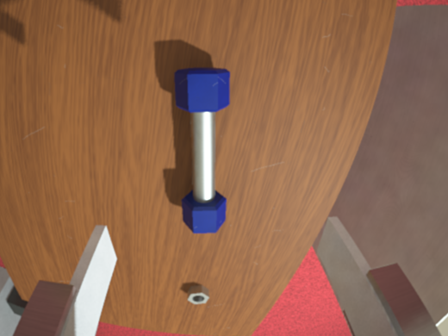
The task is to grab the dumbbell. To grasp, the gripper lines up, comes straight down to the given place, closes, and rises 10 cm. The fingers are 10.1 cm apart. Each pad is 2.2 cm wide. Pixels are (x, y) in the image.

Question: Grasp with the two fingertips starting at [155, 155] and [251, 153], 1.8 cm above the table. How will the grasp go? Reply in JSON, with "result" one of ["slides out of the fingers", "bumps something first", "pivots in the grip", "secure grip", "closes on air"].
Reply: {"result": "secure grip"}
